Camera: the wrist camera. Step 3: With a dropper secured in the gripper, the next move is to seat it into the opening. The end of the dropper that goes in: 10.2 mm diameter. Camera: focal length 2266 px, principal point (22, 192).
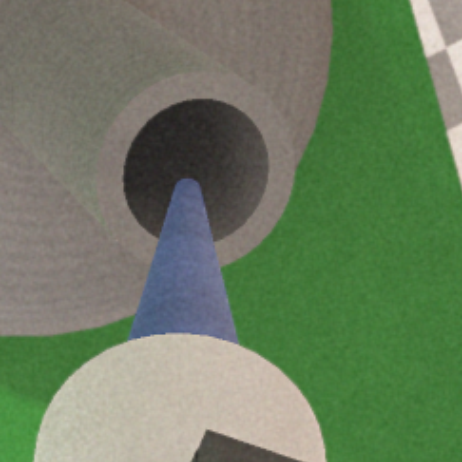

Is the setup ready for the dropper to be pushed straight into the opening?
Not yet. Tilt the dropper's back end 18 degrees right and 6 degrees up in the image, pivoting on its leading end. Move the dropper 3 mm right. Then slide it straight in.
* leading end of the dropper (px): (187, 190)
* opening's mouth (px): (196, 173)
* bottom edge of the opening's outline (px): (194, 246)
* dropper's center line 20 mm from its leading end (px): (184, 295)
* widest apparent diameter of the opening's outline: 153 px
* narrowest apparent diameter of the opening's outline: 139 px
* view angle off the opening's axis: 23 degrees
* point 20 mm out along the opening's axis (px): (279, 242)
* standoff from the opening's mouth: 7 mm
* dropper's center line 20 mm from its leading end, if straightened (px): (273, 265)
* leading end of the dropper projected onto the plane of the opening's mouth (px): (162, 168)
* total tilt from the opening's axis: 19 degrees
